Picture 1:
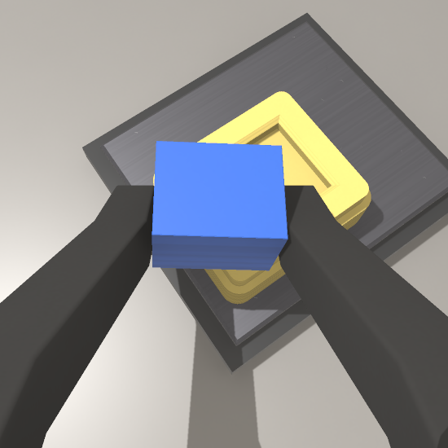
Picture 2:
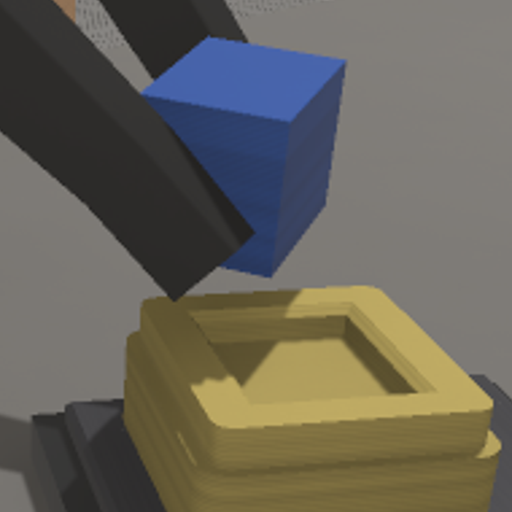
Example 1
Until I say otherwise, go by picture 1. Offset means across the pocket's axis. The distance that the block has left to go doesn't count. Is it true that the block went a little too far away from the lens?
No
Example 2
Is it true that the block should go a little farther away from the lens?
Yes
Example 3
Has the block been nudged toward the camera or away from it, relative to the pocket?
Toward it
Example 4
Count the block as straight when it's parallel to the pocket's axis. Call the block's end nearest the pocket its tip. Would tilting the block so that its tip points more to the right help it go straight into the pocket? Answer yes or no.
yes
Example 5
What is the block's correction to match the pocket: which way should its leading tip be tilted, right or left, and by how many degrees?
Right, 5 degrees
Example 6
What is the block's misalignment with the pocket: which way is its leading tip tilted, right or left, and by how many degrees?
Left, 5 degrees
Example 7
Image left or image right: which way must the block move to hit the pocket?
Image right
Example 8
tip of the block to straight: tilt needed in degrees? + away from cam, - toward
+3°
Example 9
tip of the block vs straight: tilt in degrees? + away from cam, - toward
-3°
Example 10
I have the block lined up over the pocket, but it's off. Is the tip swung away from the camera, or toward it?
Toward the camera.
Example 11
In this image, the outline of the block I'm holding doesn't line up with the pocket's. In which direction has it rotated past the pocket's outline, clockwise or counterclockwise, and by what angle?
Clockwise, 35°.
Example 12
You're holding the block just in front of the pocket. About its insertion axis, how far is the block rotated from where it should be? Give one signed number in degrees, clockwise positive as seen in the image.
+35°
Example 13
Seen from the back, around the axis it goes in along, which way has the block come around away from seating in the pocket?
Clockwise
